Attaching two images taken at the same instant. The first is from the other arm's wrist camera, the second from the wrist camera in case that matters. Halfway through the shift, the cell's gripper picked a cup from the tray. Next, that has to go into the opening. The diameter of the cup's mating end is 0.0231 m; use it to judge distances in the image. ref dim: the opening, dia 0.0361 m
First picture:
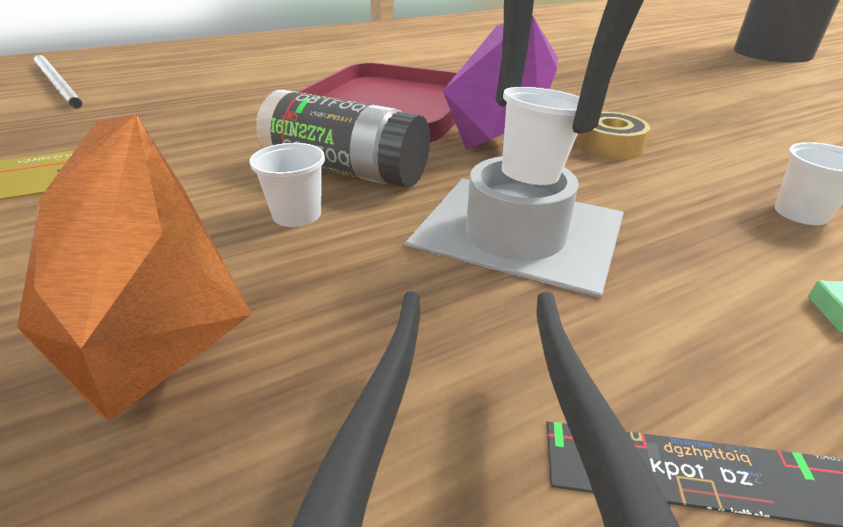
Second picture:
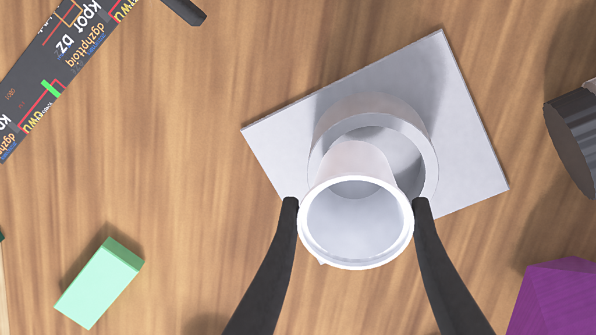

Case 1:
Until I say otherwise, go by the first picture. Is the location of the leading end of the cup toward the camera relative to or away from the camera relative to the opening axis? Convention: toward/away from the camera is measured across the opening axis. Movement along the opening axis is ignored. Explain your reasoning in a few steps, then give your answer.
The first picture: leading end at (530,173), opening at (523,177)
The second picture: leading end at (354,171), opening at (372,175)
Let g be the gap along the axis, d the offset away from the first picture's camera, and s the offset to the right in the first picture
s ≈ 2.4 mm
In the first picture it looks 1.8 mm out along the axis: 0.9 g + 0.43 d = 1.8
In the second picture it looks -2.1 mm out along the axis: 0.41 g + 0.78 d + 0.47 s = -2.1
Solving: g = 5.3 mm, d = -6.9 mm
Final answer: toward
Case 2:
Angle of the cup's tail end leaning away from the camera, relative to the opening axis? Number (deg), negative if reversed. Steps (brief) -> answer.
If it were straight, the cup would be seen about 65° from end-on
It's seen about 71° from end-on
Its tail end leans 71 - 65 = 6° away from the camera, so its leading end points toward the camera
Final answer: 6
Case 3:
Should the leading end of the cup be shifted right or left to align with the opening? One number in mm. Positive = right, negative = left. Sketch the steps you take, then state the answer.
Leading end at (530,173), opening at (523,177)
Gap along the axis ≈ 5.4 mm
Pushed straight in, it lands at (528,185)
Its miss has a component of 5.9 px right
Scale that way ≈ 2.45 px/mm
Offset = 5.9 / 2.45 = 2.4 mm
Final answer: -2.4
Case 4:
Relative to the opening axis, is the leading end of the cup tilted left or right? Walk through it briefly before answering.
Leading end at (530,173)
20 mm back along its center line: (541,124)
If it were straight, that would be at (537,125)
The difference has a component of 4.4 px right
At about 2.68 px/mm, that's 4.4 / 2.68 = 1.6 mm
Its tail end leans asin(1.6 / 20) = 5° that way, so its leading end points left
Final answer: left
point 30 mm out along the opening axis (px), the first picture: (533,106)
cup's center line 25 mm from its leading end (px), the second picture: (354,215)
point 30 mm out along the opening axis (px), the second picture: (376,217)
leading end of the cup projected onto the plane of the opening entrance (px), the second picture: (354,164)
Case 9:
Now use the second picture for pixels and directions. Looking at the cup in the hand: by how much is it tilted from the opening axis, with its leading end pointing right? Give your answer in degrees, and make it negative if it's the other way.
1
